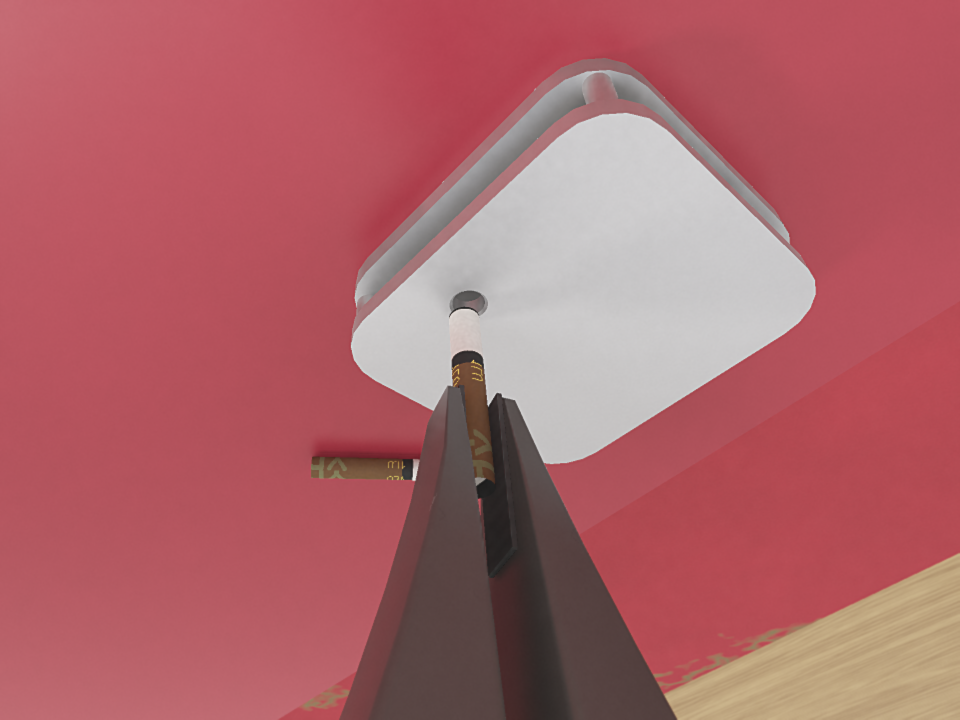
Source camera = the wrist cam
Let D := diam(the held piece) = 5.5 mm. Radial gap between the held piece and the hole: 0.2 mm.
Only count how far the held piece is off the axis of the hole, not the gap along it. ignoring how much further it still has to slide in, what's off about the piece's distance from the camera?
it's too far
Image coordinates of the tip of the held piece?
(464, 318)
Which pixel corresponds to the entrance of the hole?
(468, 304)
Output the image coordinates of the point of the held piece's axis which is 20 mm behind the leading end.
(470, 401)
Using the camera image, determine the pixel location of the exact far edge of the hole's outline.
(469, 316)
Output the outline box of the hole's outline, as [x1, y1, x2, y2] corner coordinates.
[452, 292, 485, 316]
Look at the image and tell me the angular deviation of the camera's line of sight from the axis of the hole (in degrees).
42
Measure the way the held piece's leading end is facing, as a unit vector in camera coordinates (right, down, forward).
[-0.07, -0.72, 0.69]
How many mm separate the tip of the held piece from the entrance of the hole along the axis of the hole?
1 mm
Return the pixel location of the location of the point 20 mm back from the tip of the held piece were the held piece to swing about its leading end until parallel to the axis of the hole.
(469, 401)
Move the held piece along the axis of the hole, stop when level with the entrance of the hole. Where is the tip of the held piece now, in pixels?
(463, 312)
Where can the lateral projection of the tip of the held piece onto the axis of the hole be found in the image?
(469, 310)
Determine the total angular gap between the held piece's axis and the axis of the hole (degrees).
0
